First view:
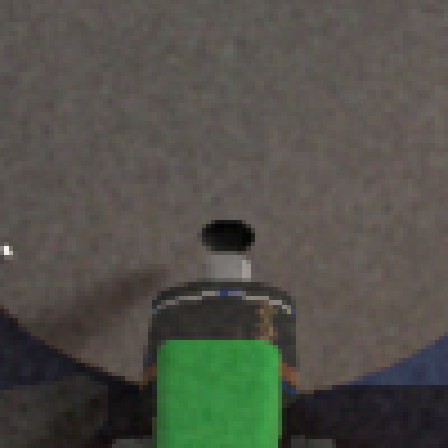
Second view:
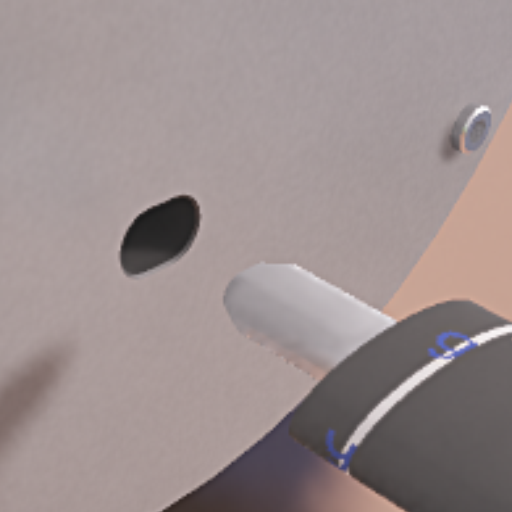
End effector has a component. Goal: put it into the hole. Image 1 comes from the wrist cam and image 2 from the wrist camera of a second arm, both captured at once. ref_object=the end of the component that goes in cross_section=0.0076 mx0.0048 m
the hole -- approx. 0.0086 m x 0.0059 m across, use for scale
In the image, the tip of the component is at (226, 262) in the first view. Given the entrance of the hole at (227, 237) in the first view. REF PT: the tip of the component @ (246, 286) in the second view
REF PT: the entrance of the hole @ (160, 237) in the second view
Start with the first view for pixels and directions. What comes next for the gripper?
It's lined up and straight, so push it straight in.
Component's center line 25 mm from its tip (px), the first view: (221, 336)
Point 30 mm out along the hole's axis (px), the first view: (222, 321)
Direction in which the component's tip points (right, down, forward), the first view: [-0.02, -0.46, 0.89]
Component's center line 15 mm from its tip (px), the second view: (394, 372)
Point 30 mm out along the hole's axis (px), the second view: (452, 405)
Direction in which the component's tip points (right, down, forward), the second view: [-0.68, -0.50, 0.54]
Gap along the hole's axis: 9.8 mm
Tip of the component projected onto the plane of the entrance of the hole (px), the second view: (160, 237)
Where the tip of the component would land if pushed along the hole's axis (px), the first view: (227, 237)
